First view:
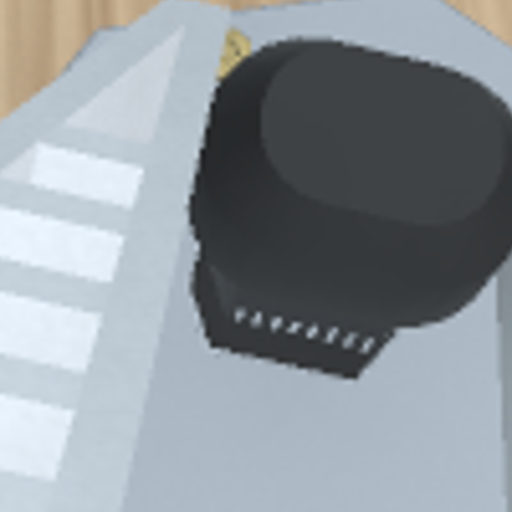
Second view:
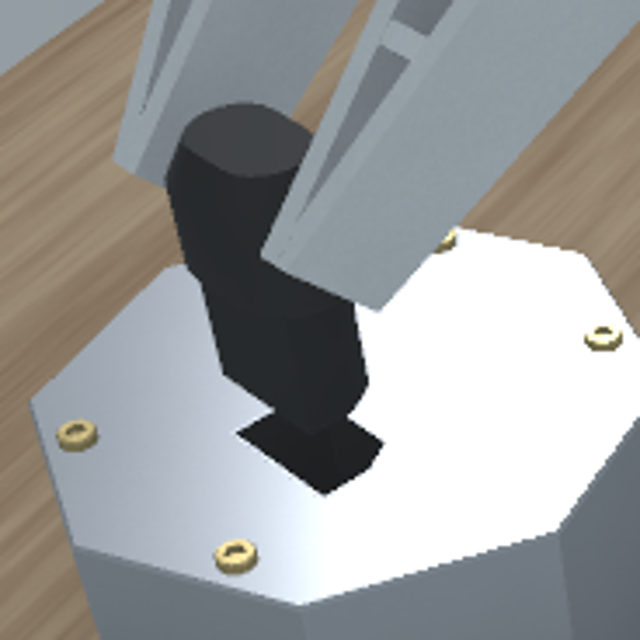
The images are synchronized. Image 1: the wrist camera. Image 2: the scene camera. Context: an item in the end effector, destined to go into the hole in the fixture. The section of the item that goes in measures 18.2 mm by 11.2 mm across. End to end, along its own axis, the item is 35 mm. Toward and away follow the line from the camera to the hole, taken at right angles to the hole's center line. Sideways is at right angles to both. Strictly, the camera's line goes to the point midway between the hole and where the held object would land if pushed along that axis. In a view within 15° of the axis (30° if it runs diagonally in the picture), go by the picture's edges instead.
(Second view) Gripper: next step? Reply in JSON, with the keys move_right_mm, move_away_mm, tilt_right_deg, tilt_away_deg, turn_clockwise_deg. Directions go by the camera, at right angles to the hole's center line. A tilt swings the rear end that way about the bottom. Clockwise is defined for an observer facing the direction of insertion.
{"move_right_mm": 0.1, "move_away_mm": -0.3, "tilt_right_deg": 0, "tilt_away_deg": 0, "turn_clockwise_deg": 0}

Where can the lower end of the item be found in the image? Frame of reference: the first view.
(313, 270)

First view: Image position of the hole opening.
(296, 296)

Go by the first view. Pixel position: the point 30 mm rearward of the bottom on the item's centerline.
(371, 157)

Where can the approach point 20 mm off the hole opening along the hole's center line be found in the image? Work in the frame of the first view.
(329, 231)

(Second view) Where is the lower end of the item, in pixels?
(302, 385)

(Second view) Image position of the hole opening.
(316, 442)

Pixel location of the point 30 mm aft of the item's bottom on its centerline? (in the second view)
(257, 179)

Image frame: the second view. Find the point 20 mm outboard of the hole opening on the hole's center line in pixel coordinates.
(288, 313)

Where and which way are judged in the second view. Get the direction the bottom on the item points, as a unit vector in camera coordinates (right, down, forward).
[0.03, 0.74, 0.67]

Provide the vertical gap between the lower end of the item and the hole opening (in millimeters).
9 mm

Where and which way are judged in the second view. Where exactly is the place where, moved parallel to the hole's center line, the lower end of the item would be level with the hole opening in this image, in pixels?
(315, 441)

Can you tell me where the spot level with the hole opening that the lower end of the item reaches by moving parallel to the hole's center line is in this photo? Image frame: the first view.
(299, 297)
